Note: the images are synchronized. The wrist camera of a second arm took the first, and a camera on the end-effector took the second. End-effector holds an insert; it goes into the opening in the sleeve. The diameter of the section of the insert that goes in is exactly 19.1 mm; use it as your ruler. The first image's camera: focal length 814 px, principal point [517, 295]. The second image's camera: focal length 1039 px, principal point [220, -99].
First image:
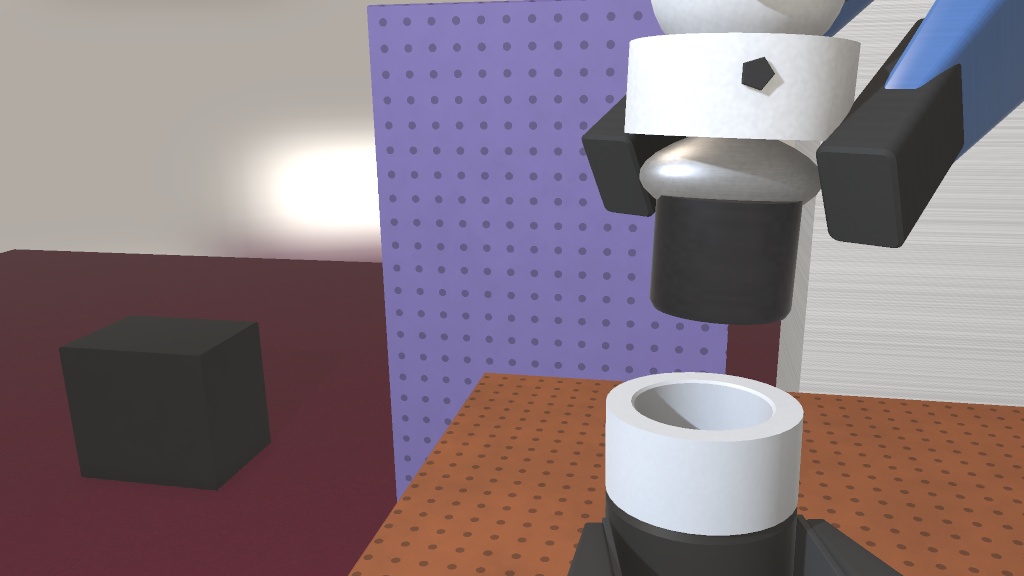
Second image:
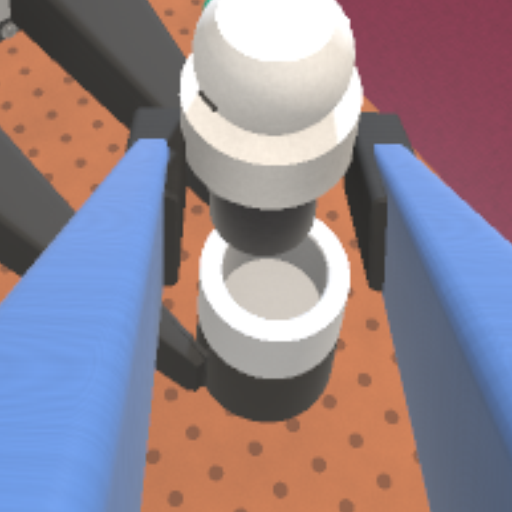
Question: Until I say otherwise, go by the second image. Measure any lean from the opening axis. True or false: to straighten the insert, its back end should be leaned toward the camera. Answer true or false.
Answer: false

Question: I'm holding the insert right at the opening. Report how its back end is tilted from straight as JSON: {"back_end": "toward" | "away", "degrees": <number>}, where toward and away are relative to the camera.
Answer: {"back_end": "toward", "degrees": 3}

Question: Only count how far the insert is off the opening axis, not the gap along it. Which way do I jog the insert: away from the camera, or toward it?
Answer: toward

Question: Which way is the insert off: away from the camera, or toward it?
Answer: away

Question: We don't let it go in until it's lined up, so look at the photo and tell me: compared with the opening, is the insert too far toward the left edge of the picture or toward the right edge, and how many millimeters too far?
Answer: Toward the left edge, 4 mm

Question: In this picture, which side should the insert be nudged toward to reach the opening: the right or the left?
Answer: It should be nudged toward the right.

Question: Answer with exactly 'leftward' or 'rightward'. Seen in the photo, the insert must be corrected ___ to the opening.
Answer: rightward
